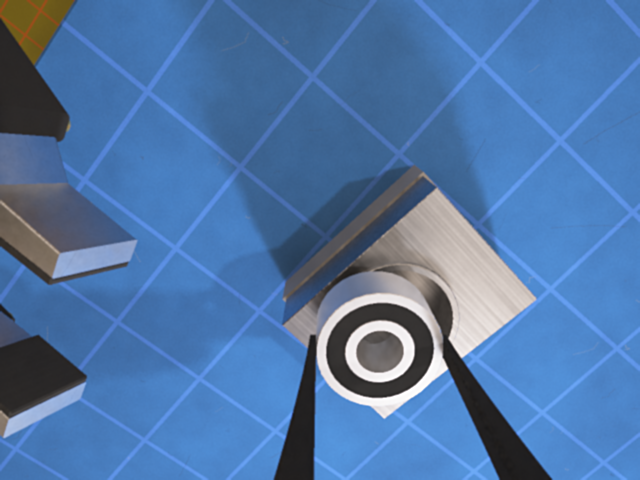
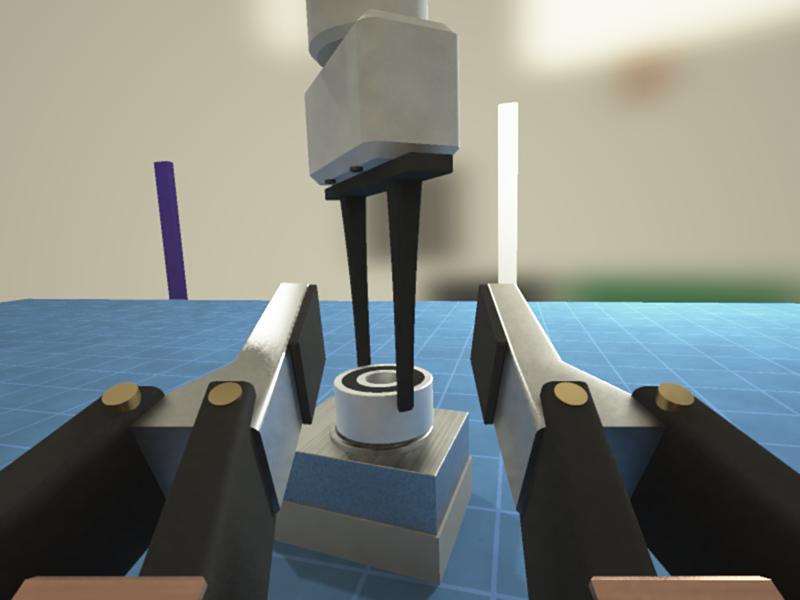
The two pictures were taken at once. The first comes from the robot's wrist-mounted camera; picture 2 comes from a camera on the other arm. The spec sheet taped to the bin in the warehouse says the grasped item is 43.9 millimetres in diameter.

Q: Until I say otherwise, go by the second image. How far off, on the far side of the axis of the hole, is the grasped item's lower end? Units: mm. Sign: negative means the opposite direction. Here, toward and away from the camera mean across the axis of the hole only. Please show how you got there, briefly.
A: The second image: leading end at [385, 420], hole at [381, 424]
The first image: leading end at [373, 324], hole at [397, 322]
Let g be the gap along the axis, d the offset away from the second image's camera, and s the offset to the right in the second image
s ≈ 1.9 mm
In the second image it looks 1.4 mm out along the axis: 0.91 g + 0.42 d = 1.4
In the first image it looks -9.2 mm across the axis (right is positive): 0.75 d - 0.66 s = -9.2
Solving: g = 6.4 mm, d = -10.6 mm
Final answer: -10.6

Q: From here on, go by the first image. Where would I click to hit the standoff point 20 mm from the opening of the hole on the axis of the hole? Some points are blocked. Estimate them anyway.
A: [406, 347]

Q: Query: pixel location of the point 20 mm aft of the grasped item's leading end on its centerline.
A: [379, 351]

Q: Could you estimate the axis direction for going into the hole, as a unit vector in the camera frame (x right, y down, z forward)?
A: [0.00, -0.30, 0.95]

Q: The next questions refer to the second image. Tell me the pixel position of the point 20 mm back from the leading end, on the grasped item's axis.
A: [383, 378]

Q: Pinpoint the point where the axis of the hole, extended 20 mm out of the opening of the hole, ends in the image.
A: [379, 384]

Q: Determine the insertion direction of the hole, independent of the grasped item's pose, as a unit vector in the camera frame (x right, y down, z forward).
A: [0.03, 0.99, 0.15]

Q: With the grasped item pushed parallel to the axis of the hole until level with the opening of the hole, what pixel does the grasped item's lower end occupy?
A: [385, 433]

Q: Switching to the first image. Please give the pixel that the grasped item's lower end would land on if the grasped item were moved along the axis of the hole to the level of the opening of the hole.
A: [371, 317]
